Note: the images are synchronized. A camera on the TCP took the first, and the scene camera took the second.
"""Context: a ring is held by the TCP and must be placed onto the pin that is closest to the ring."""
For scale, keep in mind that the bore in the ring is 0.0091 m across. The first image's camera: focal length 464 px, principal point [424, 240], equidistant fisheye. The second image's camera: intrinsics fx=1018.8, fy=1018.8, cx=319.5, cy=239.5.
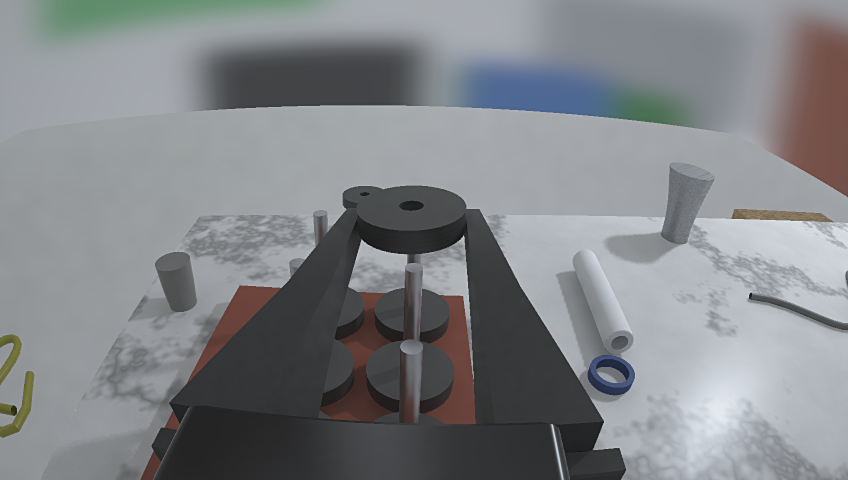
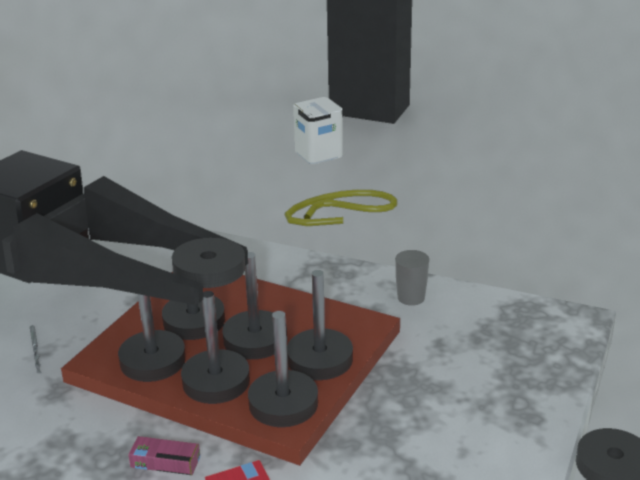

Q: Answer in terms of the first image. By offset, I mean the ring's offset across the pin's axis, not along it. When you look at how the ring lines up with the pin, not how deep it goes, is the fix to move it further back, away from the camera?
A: No

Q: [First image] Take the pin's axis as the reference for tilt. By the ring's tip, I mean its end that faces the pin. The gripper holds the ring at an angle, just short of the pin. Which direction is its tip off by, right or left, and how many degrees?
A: Right, 3 degrees

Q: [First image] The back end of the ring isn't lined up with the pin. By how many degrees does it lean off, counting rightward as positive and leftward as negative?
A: -3°

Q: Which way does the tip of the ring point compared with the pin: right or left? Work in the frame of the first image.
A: Right

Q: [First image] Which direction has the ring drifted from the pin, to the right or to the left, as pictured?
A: It has drifted to the left.

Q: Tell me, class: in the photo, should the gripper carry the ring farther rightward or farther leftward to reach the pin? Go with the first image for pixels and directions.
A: It should carry it farther rightward.

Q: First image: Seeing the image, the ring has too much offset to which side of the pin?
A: The left
